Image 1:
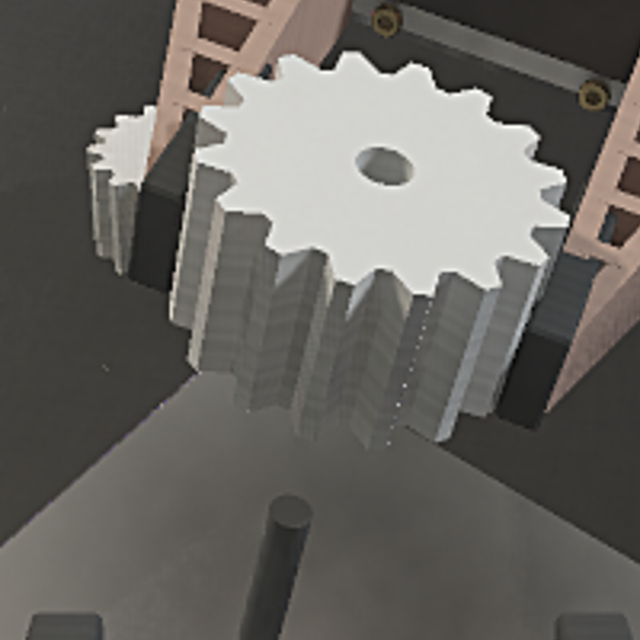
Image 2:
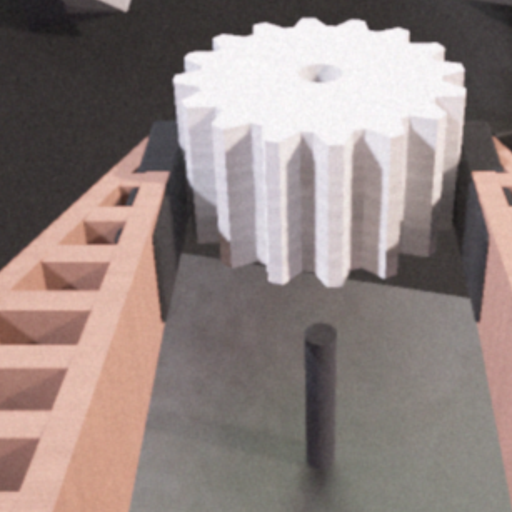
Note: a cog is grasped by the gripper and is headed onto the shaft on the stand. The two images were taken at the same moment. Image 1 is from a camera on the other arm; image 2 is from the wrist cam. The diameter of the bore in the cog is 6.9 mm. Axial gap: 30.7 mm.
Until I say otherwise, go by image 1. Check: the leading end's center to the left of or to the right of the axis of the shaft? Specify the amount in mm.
right, 0.5 mm

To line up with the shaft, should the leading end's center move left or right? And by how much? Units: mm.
left, 0.5 mm

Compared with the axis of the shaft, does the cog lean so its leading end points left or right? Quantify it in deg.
0°

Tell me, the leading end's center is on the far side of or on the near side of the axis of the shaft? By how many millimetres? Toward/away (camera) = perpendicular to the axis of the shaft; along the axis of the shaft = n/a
far side, 3.4 mm

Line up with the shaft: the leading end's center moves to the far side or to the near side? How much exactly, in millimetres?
near side, 3.4 mm
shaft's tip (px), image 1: [291, 511]
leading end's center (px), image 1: [344, 322]
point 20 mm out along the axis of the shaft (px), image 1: [319, 402]
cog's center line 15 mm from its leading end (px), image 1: [370, 224]
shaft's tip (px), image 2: [320, 333]
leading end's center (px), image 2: [320, 203]
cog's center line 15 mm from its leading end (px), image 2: [320, 121]
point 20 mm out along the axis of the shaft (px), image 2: [320, 244]
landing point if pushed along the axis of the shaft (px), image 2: [320, 346]
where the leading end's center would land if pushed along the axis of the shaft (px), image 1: [299, 494]

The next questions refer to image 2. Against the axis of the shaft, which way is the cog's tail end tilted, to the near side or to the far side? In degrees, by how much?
0°

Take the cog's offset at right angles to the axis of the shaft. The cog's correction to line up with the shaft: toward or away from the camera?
Away

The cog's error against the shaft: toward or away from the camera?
Toward
